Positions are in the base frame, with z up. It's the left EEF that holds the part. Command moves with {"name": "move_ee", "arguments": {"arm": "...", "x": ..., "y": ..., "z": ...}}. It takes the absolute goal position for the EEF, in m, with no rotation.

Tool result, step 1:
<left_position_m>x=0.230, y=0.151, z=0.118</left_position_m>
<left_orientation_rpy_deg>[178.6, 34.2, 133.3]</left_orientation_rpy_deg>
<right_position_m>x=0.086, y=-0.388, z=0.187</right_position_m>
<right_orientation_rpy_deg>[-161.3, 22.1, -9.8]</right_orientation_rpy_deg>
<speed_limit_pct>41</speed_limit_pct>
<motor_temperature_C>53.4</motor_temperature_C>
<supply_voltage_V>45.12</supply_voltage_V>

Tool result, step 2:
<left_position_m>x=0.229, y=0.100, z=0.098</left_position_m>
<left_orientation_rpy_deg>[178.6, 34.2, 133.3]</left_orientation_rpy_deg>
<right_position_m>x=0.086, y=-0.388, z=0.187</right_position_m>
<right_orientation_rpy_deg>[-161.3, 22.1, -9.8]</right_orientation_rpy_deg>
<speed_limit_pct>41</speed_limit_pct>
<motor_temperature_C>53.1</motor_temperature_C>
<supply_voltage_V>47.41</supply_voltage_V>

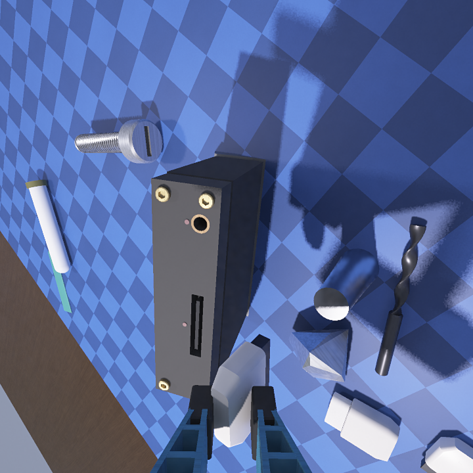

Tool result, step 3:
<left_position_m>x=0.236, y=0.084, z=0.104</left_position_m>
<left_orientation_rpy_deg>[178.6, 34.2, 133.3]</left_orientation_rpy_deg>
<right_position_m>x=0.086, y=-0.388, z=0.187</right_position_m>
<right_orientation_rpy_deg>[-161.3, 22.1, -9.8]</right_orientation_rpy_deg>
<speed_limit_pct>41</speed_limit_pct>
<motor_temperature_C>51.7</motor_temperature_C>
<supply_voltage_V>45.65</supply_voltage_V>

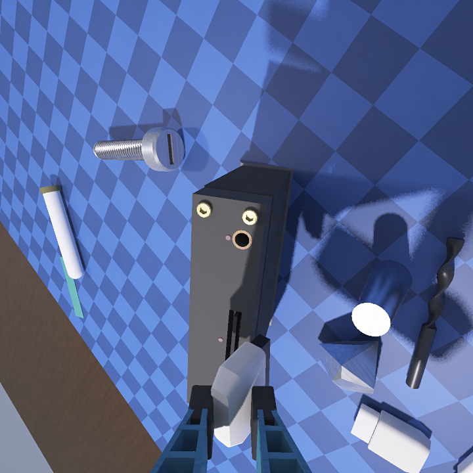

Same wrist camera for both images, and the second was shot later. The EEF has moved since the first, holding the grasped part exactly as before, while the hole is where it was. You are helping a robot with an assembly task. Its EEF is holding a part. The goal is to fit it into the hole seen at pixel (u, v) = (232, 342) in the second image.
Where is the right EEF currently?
x=0.086, y=-0.388, z=0.187
